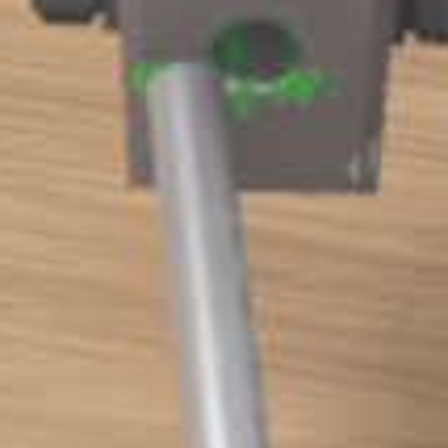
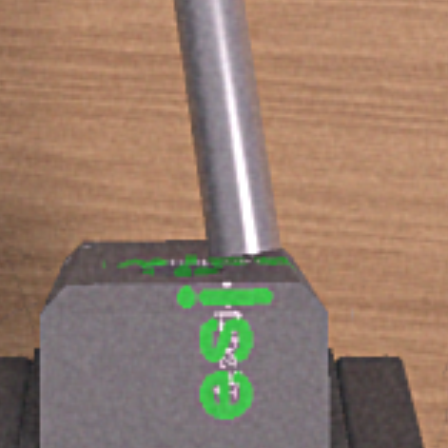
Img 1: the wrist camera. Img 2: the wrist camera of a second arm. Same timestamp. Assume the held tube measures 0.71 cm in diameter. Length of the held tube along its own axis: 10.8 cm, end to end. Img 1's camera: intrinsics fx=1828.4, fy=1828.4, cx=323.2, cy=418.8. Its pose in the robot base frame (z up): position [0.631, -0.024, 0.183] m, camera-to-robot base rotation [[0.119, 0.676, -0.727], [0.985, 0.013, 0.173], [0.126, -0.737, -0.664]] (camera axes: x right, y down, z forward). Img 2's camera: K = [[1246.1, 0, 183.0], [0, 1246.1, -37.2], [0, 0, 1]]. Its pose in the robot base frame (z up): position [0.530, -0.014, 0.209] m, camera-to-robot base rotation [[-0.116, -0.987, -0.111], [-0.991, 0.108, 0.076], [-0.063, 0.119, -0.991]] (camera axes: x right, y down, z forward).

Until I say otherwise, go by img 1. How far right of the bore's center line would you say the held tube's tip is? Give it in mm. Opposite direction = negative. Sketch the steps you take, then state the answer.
Leading end at (186, 88), bore at (255, 54)
Gap along the axis ≈ 0.8 mm
Pushed straight in, it lands at (186, 82)
Its miss has a component of 67.5 px left
Scale that way ≈ 11.13 px/mm
Offset = 67.5 / 11.13 = 6.1 mm
Final answer: -6.1

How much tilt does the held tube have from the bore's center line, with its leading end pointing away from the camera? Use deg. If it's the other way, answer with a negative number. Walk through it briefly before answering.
Leading end at (186, 88)
30 mm back along its center line: (216, 371)
If it were straight, that would be at (169, 345)
The difference has a component of 28.3 px away from the camera
At about 7.67 px/mm, that's 28.3 / 7.67 = 3.7 mm
Its rear end leans asin(3.7 / 30) = 7° that way, so its leading end points towards the camera
Final answer: -7

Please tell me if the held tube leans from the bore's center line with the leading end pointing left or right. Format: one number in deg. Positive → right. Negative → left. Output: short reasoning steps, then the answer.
Leading end at (186, 88)
30 mm back along its center line: (216, 371)
If it were straight, that would be at (169, 345)
The difference has a component of 47.9 px right
At about 12.29 px/mm, that's 47.9 / 12.29 = 3.9 mm
Its rear end leans asin(3.9 / 30) = 7° that way, so its leading end points left
Final answer: -7

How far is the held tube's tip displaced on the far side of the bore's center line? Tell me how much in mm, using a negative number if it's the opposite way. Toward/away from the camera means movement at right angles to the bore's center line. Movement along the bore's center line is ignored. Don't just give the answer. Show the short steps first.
Img 1: leading end at (186, 88), bore at (255, 54)
Img 2: leading end at (245, 252), bore at (181, 268)
Let g be the gap along the axis, d the offset away from img 1's camera, and s the offset to the right in img 1
s ≈ -6.1 mm
In img 1 it looks 3.2 mm out along the axis: 0.67 g + 0.74 d + 0.02 s = 3.2
In img 2 it looks 1.4 mm out along the axis: 0.99 g + 0.17 d = 1.4
Solving: g = 0.8 mm, d = 3.8 mm
Final answer: 3.8
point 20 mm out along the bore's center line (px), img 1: (250, 219)
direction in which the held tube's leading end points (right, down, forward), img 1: [-0.12, -0.87, 0.48]
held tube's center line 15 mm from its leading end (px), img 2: (222, 97)
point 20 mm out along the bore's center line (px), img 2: (179, 52)
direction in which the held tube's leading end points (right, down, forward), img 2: [0.14, 0.97, -0.20]
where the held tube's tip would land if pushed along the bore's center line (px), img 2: (245, 261)

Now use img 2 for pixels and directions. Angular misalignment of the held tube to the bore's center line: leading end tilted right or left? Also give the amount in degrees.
8° right

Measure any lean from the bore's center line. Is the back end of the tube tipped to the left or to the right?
left
